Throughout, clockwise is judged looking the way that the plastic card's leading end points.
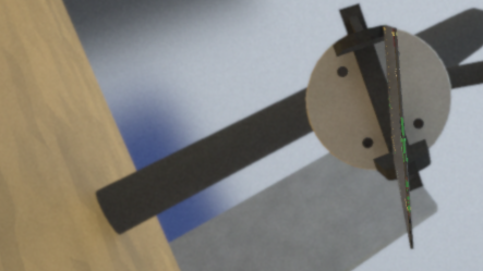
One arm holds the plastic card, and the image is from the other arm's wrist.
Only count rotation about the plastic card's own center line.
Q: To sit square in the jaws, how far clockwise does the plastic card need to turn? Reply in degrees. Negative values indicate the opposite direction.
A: +15
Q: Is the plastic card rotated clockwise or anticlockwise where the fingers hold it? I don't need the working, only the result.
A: Anticlockwise
